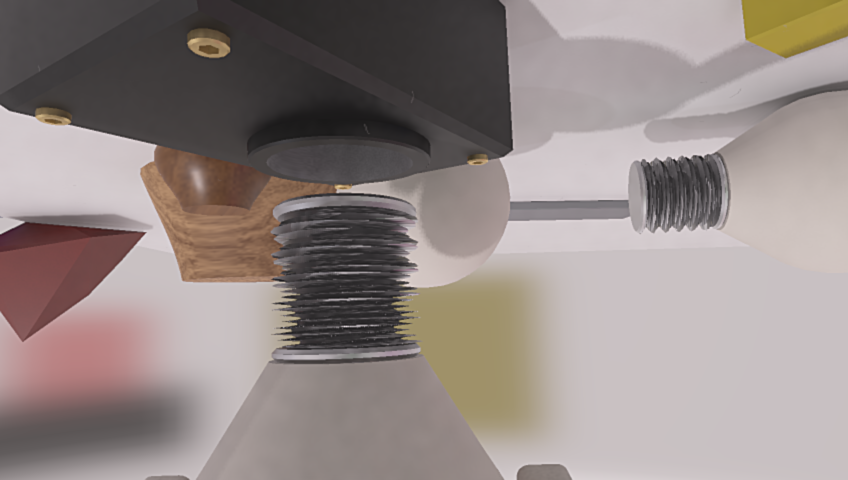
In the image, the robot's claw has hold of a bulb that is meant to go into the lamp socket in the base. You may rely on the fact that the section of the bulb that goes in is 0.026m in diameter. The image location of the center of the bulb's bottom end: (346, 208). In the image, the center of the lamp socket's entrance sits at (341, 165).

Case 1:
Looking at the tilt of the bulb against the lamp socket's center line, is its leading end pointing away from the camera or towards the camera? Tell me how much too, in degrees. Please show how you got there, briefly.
Leading end at (346, 208)
30 mm back along its center line: (347, 382)
If it were straight, that would be at (349, 381)
The difference has a component of 1.0 px towards the camera
At about 0.87 px/mm, that's 1.0 / 0.87 = 1.1 mm
Its back end leans asin(1.1 / 30) = 2° that way, so its leading end points away from the camera
Final answer: Away, 2 degrees
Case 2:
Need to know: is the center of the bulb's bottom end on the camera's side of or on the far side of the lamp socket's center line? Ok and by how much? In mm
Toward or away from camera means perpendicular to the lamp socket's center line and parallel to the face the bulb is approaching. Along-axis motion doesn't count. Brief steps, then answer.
Leading end at (346, 208), lamp socket at (341, 165)
Gap along the axis ≈ 8.6 mm
Pushed straight in, it lands at (345, 161)
Its miss has a component of 4.2 px towards the camera
Scale that way ≈ 1.41 px/mm
Offset = 4.2 / 1.41 = 3.0 mm
Final answer: Camera's side, 3.0 mm
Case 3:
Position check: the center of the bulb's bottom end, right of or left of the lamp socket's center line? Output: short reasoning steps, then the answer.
Leading end at (346, 208), lamp socket at (341, 165)
Gap along the axis ≈ 8.6 mm
Pushed straight in, it lands at (345, 161)
Its miss has a component of 3.9 px right
Scale that way ≈ 5.55 px/mm
Offset = 3.9 / 5.55 = 0.7 mm
Final answer: Right
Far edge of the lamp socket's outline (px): (341, 181)
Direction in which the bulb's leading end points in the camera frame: [-0.03, -0.99, 0.15]
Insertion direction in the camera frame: [-0.03, -0.99, 0.11]
